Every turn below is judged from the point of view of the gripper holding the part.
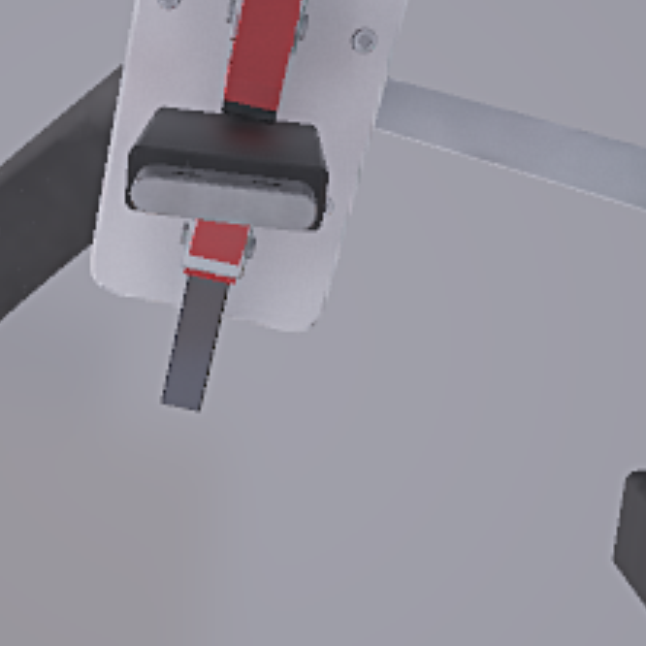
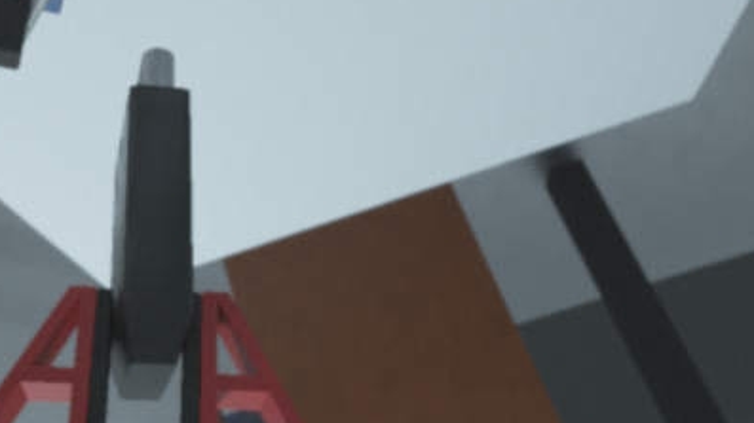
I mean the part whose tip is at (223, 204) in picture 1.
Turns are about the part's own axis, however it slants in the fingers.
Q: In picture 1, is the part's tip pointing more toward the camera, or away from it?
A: toward
